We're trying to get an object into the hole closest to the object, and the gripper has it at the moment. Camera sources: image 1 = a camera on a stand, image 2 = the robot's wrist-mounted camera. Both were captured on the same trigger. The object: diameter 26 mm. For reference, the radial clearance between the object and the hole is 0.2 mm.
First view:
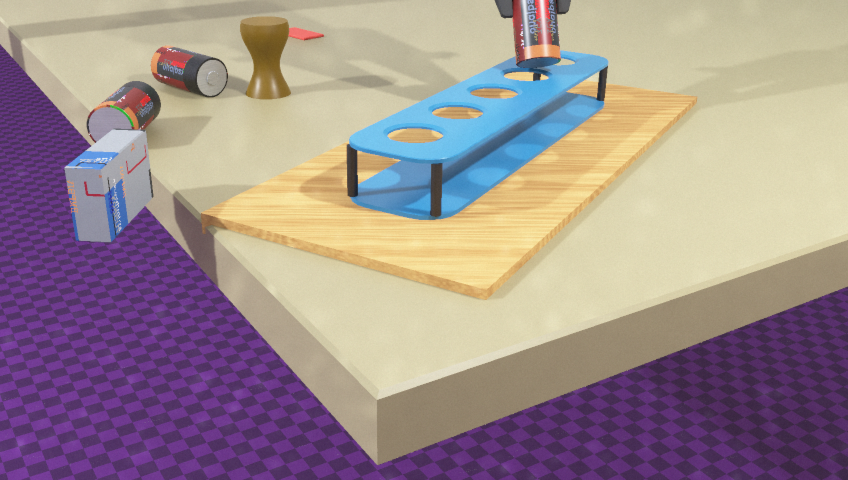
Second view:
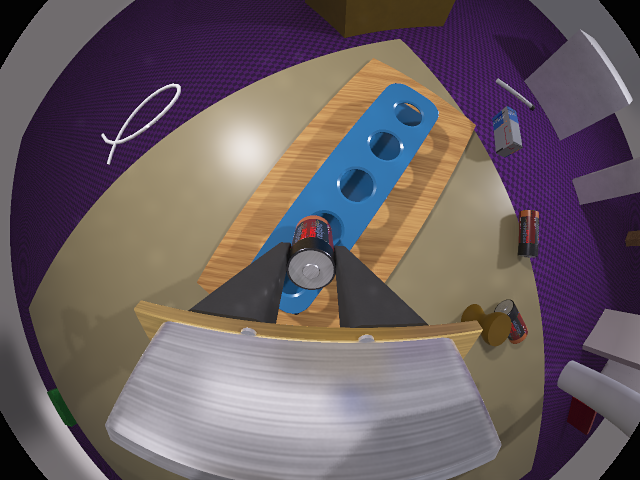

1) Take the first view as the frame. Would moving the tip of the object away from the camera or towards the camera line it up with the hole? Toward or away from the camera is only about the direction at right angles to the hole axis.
towards

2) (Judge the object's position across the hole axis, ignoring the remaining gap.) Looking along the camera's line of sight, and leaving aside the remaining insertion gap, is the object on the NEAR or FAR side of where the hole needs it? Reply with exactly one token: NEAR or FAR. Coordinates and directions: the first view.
FAR

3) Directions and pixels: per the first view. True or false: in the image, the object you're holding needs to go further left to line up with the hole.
True

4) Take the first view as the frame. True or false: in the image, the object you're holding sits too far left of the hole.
False

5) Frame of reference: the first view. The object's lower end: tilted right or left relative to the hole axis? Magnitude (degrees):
right, 8.3°

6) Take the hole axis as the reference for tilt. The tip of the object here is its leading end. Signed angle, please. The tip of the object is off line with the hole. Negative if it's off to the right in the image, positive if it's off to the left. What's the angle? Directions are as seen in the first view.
-8.3°

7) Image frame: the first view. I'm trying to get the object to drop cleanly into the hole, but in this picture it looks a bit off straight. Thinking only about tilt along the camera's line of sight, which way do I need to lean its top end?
Toward the camera

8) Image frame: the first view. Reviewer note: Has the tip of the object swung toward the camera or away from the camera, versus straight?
The tip has swung 26.6° toward the camera.
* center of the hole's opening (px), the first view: (526, 74)
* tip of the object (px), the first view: (538, 63)
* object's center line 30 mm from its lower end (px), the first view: (534, 12)
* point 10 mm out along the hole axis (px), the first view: (527, 57)
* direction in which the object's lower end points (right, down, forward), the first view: [0.08, 1.00, -0.04]
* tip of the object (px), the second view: (313, 232)
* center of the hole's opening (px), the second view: (324, 230)
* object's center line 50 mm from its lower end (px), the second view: (311, 270)
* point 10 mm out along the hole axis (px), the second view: (323, 229)
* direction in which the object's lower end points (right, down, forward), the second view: [-0.01, -0.42, 0.91]
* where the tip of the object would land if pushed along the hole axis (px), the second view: (314, 233)
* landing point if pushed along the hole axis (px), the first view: (537, 73)

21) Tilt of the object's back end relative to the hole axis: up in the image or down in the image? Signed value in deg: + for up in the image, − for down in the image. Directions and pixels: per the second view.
-27.7

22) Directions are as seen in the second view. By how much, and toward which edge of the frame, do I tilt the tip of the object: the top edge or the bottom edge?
27.7° toward the bottom edge
